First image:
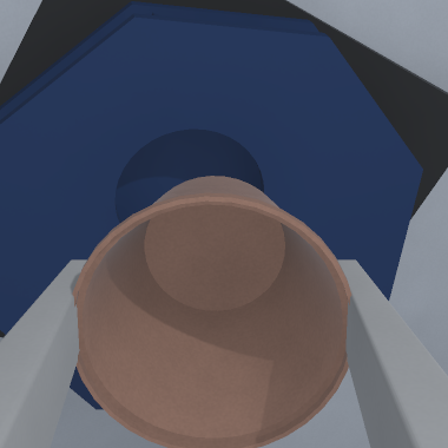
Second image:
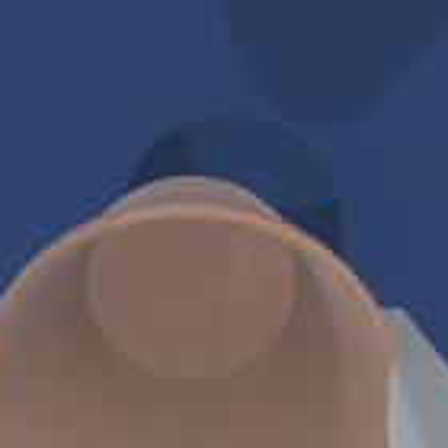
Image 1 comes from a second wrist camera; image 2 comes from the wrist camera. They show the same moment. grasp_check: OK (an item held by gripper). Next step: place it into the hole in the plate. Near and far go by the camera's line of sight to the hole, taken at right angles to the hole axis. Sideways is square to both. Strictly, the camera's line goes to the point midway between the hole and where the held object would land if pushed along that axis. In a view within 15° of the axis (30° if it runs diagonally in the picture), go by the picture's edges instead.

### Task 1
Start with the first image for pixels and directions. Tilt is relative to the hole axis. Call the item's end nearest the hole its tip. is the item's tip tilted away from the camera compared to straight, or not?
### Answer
yes
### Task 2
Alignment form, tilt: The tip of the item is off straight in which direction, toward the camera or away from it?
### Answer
The tip is off straight by 9.0° away from the camera.
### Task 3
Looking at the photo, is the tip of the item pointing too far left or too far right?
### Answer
It's pointing too far right.
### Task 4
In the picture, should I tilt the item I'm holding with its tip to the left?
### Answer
Yes
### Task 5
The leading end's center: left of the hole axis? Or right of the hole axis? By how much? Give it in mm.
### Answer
3.1 mm right
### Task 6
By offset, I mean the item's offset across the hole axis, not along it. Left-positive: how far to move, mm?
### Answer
3.1 mm
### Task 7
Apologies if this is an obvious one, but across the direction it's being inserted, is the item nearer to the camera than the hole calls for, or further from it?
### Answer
nearer
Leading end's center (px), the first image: (214, 245)
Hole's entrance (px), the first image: (190, 198)
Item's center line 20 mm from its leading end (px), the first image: (213, 281)
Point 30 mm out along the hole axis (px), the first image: (204, 250)
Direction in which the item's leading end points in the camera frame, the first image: [0.00, -0.25, 0.97]
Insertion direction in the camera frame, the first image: [-0.16, -0.36, 0.92]
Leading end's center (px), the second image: (191, 280)
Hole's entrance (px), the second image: (230, 225)
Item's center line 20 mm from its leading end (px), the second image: (189, 333)
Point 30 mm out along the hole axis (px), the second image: (207, 266)
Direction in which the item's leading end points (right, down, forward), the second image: [0.00, -0.25, 0.97]
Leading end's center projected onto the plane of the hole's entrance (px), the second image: (218, 235)
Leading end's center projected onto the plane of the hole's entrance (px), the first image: (199, 191)
